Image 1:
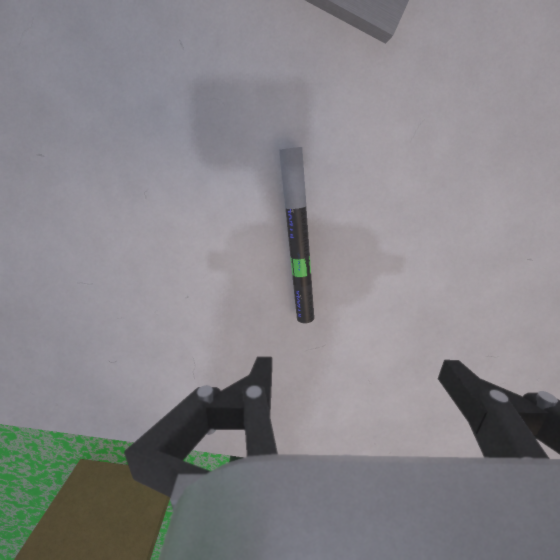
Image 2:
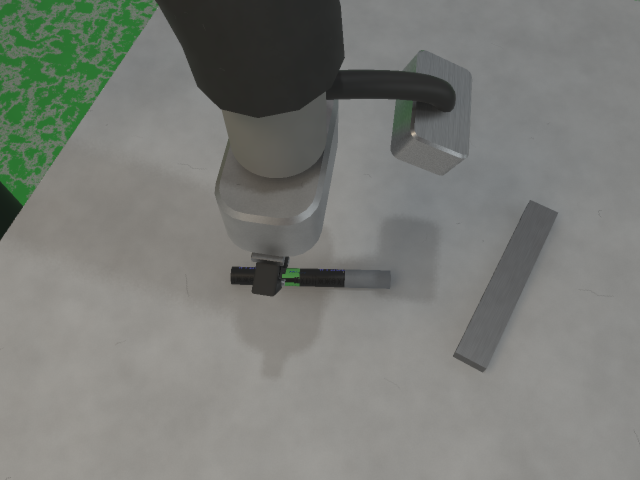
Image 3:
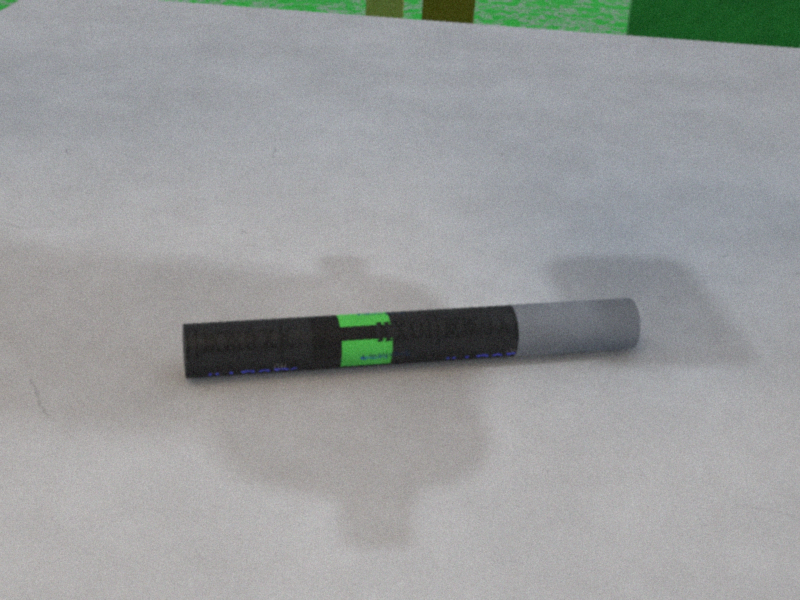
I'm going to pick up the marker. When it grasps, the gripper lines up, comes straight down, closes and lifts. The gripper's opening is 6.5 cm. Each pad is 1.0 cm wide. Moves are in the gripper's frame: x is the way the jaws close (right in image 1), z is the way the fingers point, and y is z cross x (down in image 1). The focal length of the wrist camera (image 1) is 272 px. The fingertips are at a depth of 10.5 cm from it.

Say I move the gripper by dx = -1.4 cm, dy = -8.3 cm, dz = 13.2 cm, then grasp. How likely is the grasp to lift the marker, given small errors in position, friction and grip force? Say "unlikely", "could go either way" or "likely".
unlikely
